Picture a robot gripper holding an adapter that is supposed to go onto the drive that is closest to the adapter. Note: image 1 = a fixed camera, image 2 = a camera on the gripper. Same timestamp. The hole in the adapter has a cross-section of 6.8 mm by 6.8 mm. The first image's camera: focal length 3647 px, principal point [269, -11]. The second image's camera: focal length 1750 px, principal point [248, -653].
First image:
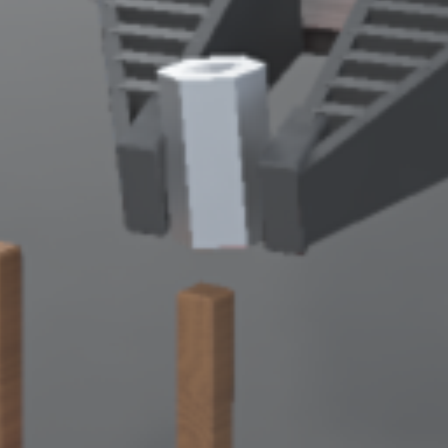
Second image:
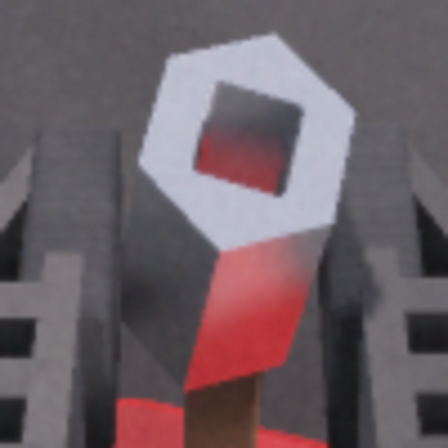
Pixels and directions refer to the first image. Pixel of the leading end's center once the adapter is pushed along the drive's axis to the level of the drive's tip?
[224, 285]
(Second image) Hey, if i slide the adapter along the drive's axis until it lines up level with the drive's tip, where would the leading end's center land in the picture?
[208, 324]
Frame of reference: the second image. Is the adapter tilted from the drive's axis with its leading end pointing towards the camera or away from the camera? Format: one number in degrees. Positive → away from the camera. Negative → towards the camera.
+1
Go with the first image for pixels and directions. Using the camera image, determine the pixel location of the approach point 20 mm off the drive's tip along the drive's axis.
[206, 158]
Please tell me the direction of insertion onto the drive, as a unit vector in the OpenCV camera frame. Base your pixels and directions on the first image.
[-0.01, 0.97, 0.23]
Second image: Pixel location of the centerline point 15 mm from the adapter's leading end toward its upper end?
[231, 203]
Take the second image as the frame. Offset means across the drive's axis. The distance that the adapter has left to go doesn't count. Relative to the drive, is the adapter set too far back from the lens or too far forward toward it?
Too far forward toward the lens, 3 mm.
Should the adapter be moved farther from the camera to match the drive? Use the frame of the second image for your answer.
Yes
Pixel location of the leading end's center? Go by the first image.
[224, 237]
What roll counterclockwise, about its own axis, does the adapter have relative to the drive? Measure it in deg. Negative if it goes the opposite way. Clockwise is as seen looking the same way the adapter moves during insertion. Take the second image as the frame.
-2
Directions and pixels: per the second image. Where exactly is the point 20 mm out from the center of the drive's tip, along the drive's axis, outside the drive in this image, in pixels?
[236, 174]
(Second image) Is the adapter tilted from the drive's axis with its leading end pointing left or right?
Left
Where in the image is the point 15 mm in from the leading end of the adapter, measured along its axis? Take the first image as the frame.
[216, 138]
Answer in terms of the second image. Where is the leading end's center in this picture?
[209, 286]
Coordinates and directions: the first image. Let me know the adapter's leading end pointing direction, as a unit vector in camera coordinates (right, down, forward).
[0.07, 0.98, 0.18]
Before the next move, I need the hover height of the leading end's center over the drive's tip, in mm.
7
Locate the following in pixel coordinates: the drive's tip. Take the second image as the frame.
[230, 286]
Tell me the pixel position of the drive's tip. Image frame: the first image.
[205, 289]
